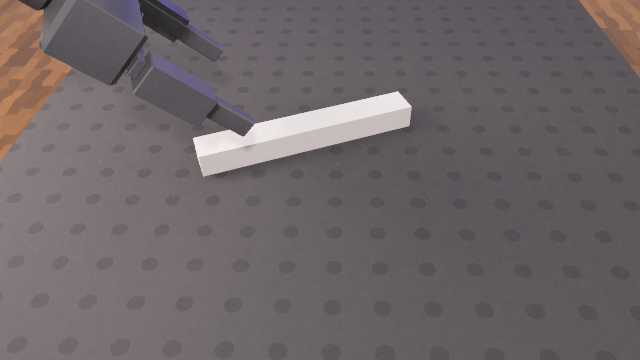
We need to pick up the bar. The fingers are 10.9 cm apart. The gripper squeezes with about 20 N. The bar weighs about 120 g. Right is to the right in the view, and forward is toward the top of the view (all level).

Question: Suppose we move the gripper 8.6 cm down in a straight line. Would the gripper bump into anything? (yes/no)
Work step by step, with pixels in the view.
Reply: Path of the gripper's tip: [231, 86] to [244, 164]
Height above the table: 7.4 cm to -1.2 cm
After 7.0 cm, a finger hits the table at [251, 195].
Answer: yes
